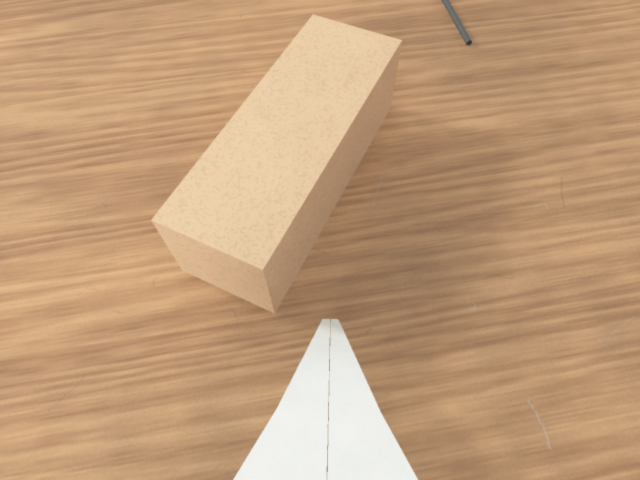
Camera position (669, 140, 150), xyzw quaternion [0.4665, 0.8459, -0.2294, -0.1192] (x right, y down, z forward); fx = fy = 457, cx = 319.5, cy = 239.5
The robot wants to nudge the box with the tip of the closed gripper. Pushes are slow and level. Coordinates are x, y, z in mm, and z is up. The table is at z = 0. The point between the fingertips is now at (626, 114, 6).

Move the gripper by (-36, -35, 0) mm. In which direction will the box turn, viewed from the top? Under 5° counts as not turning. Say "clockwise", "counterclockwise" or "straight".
clockwise
